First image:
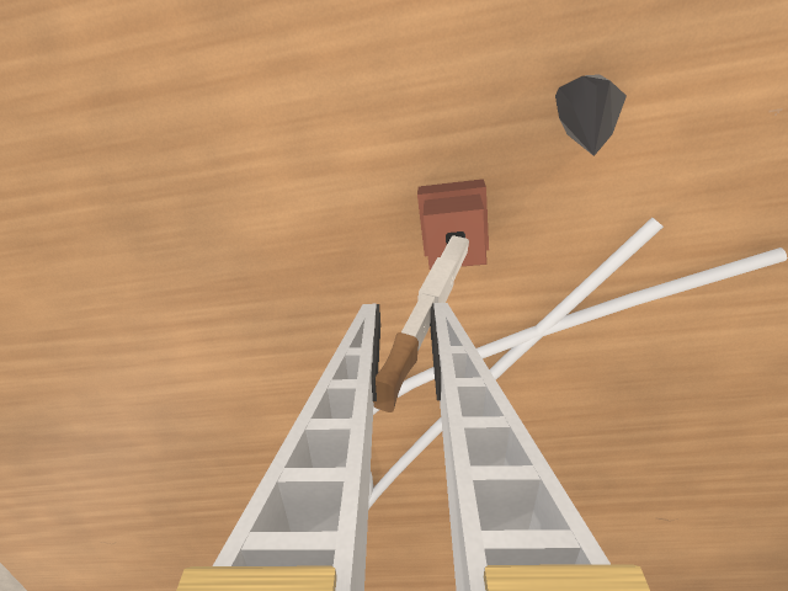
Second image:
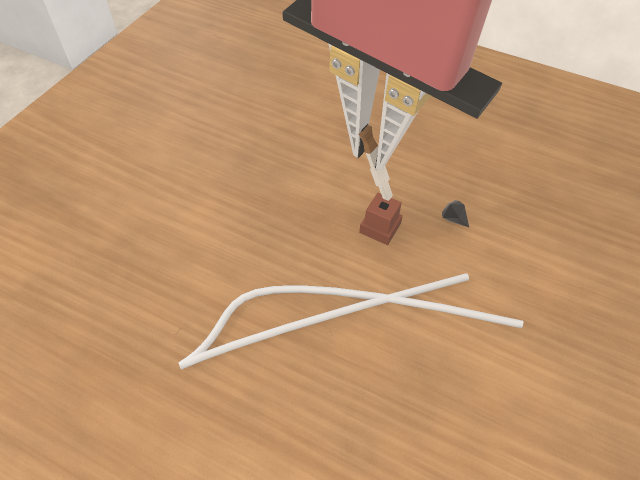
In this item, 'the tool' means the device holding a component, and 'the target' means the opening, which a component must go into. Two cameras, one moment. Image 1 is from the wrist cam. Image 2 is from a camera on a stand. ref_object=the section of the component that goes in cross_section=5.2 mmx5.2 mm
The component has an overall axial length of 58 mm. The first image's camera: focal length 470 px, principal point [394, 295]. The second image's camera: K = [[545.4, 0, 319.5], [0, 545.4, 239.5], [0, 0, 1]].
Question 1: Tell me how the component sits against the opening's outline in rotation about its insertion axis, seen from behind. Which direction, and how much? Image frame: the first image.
Clockwise, 12 degrees
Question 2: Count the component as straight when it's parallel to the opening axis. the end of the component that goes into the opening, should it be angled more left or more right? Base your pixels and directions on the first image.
left
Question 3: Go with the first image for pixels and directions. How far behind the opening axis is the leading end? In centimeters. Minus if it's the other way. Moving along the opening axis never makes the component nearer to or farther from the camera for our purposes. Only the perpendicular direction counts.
-0.19
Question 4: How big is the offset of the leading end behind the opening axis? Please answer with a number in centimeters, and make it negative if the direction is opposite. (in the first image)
-0.19
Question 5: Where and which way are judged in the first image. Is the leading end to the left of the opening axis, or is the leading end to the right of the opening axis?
Right
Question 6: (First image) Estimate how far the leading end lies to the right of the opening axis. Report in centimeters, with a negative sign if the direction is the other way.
0.10
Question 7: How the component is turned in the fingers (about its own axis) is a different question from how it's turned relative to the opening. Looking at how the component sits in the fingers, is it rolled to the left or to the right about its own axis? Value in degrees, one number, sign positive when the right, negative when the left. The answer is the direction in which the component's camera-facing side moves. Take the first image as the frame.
3
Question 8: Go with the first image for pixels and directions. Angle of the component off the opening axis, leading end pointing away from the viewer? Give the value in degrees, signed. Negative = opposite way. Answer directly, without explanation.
-7
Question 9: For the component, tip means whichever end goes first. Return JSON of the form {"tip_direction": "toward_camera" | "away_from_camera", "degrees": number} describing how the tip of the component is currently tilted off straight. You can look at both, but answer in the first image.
{"tip_direction": "toward_camera", "degrees": 7}
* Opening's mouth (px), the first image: [455, 241]
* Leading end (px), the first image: [459, 244]
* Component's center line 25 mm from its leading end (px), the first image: [433, 296]
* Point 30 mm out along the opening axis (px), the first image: [460, 288]
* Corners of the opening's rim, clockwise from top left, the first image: [445, 232], [464, 230], [466, 249], [446, 250]
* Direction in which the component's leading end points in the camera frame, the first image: [0.36, -0.59, 0.72]
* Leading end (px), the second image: [387, 197]
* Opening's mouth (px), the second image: [384, 205]
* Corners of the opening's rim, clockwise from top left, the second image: [381, 201], [389, 204], [386, 210], [378, 207]
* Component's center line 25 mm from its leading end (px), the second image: [378, 170]
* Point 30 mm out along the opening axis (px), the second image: [389, 174]
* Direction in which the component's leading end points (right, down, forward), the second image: [0.32, 0.60, 0.74]
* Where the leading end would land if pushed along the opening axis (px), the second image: [386, 204]
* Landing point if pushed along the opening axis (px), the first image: [458, 234]
